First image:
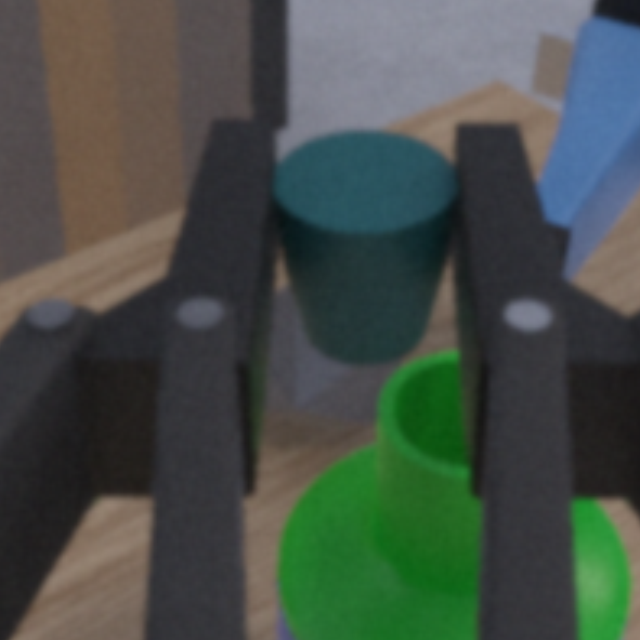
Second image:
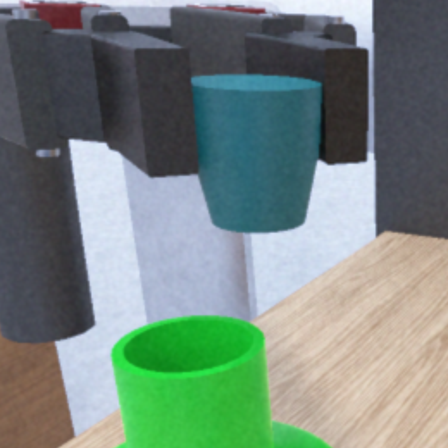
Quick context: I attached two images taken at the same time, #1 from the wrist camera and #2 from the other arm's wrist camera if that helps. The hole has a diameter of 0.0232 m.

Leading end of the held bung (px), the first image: [365, 324]
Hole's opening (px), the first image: [469, 411]
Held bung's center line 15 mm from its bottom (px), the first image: [365, 237]
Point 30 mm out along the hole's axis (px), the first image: [485, 251]
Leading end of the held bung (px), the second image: [258, 220]
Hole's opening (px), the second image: [189, 344]
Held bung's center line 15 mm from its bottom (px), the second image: [255, 137]
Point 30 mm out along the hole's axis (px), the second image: [168, 181]
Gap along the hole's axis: 20.1 mm
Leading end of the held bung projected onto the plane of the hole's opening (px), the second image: [266, 319]
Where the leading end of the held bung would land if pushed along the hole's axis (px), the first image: [360, 430]
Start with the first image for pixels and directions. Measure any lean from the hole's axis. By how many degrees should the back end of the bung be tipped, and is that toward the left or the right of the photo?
2°, toward the right.
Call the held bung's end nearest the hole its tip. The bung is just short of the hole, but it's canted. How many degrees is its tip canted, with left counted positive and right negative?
-2°
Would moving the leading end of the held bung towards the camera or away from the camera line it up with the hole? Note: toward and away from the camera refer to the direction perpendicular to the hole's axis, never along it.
Away
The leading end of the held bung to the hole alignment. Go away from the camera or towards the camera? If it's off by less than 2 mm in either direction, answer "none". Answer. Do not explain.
Away
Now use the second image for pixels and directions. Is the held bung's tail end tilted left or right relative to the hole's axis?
Right
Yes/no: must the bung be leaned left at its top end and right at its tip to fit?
yes
